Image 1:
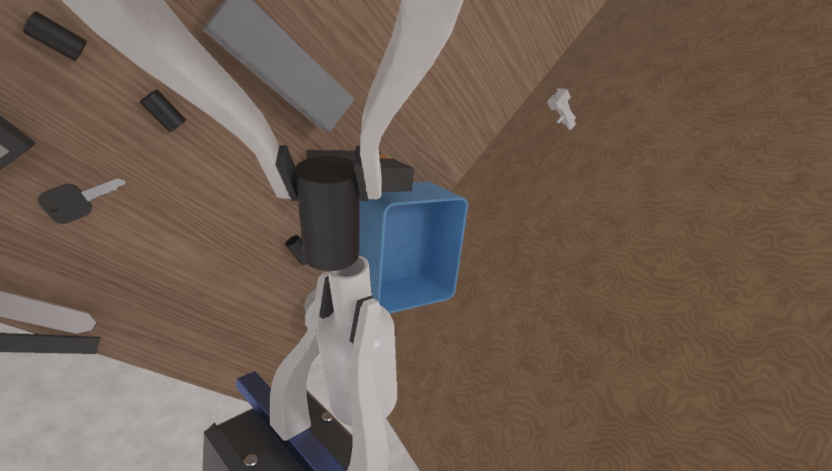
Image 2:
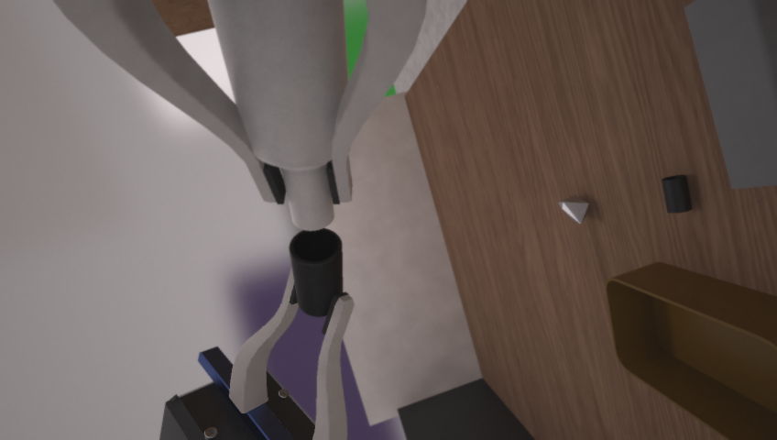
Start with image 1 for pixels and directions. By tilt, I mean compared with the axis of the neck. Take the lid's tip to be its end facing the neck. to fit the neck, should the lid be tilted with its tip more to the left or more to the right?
right
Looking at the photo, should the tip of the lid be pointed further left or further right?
It should be pointed further right.
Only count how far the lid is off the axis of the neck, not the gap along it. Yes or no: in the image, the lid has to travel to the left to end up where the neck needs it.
No
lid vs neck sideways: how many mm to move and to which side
4 mm, right
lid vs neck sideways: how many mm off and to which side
4 mm, left
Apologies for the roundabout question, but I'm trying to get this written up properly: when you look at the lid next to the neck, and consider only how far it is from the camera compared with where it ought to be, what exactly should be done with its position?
Move it farther from the camera
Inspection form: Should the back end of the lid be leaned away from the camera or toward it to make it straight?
The back end should be leaned 2° away from the camera.
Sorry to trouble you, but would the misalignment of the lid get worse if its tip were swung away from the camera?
Yes
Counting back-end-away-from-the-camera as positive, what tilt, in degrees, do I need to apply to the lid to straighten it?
2 degrees
